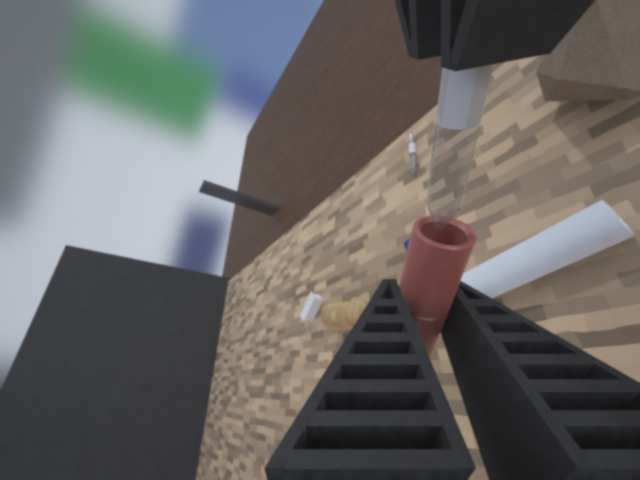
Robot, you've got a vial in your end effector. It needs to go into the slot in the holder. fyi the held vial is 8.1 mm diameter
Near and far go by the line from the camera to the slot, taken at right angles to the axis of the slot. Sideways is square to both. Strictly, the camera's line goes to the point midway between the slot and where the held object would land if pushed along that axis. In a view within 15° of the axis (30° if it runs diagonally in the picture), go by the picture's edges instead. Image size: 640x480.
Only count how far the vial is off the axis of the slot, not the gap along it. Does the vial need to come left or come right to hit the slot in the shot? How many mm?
Right, 1.3 mm
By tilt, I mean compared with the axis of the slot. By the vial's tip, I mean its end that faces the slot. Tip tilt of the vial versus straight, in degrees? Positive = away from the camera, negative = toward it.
+7°
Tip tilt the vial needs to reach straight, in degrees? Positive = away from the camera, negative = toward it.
-7°
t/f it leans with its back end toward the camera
true
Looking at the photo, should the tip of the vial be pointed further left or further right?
It should be pointed further left.
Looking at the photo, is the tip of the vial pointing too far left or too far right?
It's pointing too far right.
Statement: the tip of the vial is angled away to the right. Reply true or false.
true
